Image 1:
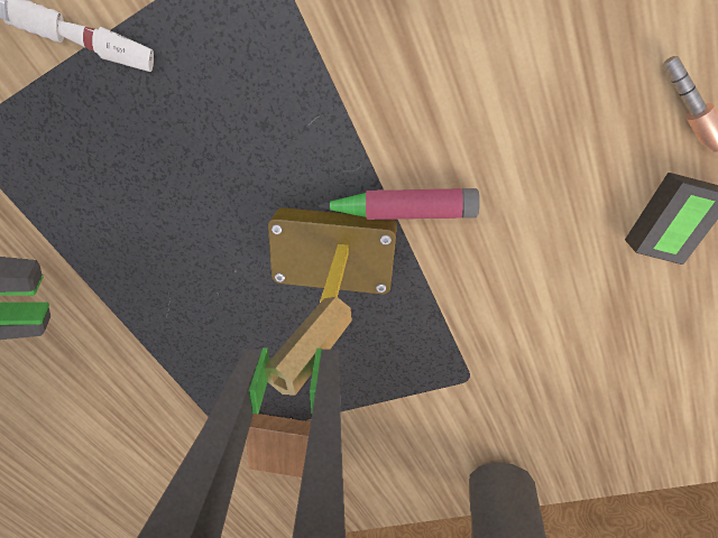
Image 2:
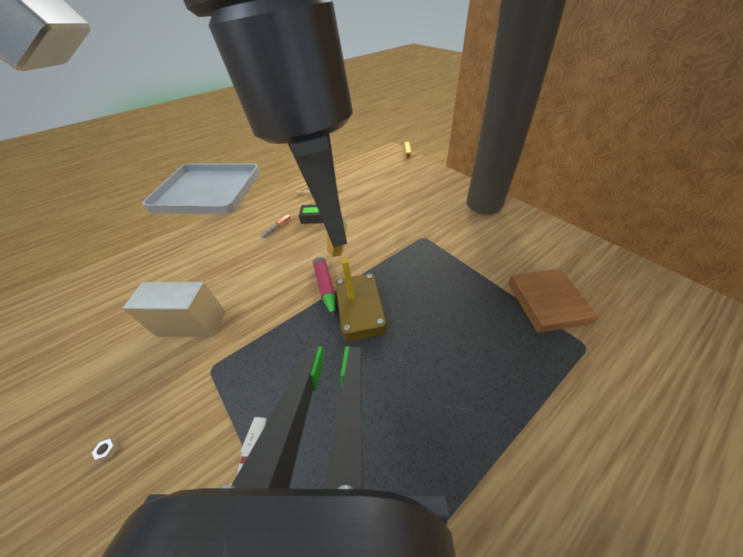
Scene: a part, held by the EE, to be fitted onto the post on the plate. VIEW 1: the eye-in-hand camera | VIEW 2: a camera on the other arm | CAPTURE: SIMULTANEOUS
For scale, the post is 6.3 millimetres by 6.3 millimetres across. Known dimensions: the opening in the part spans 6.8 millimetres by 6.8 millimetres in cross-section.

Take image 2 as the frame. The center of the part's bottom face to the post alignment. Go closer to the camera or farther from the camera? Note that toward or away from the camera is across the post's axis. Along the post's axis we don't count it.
Closer
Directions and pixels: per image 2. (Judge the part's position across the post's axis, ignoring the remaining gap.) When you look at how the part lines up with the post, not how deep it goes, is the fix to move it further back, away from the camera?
No
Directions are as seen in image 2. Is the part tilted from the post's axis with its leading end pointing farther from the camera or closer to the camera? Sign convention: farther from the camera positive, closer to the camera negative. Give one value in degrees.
22.6
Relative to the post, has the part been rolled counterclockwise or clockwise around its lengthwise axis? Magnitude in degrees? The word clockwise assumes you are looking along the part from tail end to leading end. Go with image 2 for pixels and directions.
Counterclockwise, 3.9°
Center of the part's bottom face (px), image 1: [338, 309]
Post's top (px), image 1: [326, 307]
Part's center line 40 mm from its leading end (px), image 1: [282, 377]
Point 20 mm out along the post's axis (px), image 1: [318, 336]
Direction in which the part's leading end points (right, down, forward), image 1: [0.48, -0.55, 0.68]
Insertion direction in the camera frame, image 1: [0.11, -0.51, 0.85]
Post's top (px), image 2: [344, 260]
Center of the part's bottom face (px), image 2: [335, 249]
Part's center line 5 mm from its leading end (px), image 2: [335, 247]
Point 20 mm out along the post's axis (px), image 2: [341, 244]
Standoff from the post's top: 9 mm
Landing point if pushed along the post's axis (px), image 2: [337, 256]
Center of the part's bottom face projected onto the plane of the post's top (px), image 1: [341, 297]
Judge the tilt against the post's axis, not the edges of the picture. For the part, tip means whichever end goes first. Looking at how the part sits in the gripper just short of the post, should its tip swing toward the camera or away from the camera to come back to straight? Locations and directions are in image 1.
Its tip should swing 12.6° away from the camera.
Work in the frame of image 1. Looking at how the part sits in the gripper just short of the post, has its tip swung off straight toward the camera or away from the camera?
Its tip has swung 12.6° toward the camera.
